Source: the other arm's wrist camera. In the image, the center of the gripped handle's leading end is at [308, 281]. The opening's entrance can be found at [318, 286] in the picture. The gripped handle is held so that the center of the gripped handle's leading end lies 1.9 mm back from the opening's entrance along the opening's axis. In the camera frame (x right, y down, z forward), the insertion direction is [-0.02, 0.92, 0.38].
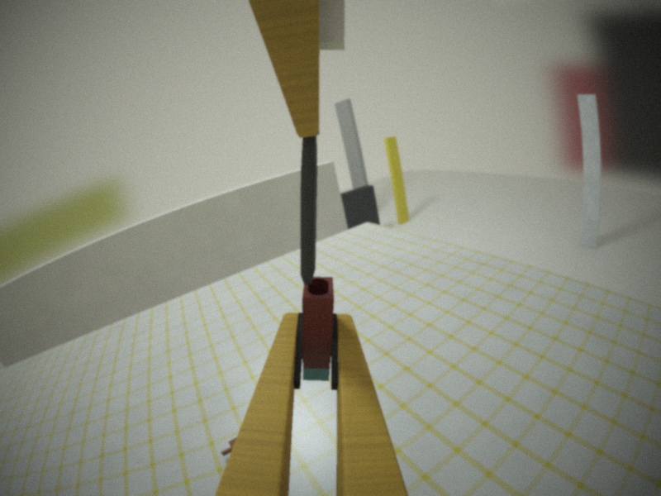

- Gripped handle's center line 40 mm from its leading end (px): [309, 175]
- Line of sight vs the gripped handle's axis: 64°
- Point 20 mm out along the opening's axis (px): [319, 237]
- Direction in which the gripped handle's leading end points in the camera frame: [-0.02, 0.94, 0.35]
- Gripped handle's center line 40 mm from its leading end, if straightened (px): [309, 176]
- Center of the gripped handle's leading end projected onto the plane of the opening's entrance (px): [308, 285]
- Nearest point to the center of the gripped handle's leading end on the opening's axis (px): [318, 282]

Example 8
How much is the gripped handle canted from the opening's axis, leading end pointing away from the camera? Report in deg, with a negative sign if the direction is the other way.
-2

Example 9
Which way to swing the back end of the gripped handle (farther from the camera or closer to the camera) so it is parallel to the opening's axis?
Closer

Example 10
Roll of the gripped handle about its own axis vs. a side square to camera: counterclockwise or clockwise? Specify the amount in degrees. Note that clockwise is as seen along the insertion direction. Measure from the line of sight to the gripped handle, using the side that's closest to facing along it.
Clockwise, 8°

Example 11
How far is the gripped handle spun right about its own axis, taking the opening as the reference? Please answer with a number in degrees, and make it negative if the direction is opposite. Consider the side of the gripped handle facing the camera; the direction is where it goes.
-6

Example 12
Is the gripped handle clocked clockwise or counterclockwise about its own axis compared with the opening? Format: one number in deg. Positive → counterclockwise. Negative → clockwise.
-6
